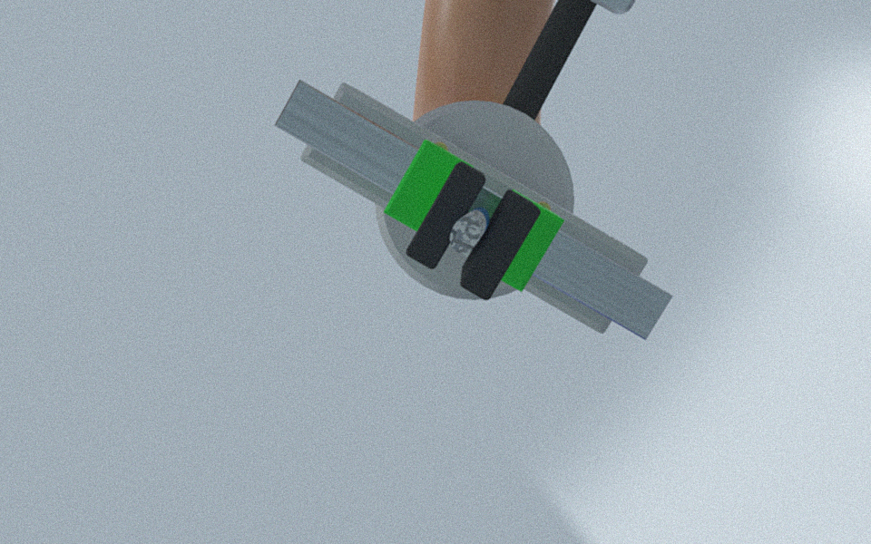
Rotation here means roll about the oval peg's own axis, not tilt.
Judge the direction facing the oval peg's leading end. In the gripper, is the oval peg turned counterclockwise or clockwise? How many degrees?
Counterclockwise, 7°
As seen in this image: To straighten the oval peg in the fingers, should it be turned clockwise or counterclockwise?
Clockwise
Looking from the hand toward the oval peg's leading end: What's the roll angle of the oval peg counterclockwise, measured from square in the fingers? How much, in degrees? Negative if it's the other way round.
-7
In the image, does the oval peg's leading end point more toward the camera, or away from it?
Toward
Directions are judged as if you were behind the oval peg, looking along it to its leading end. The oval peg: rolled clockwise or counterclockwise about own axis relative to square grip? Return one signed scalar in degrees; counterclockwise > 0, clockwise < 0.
-7
